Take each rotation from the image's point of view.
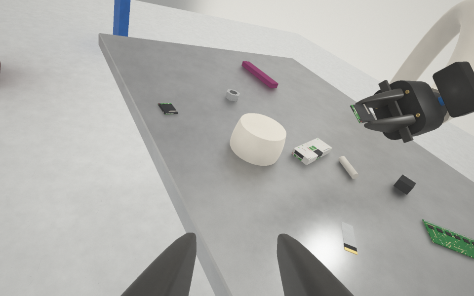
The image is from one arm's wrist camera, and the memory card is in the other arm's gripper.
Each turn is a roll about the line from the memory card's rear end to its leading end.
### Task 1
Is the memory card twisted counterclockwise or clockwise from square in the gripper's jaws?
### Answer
counterclockwise
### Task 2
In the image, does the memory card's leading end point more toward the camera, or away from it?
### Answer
toward
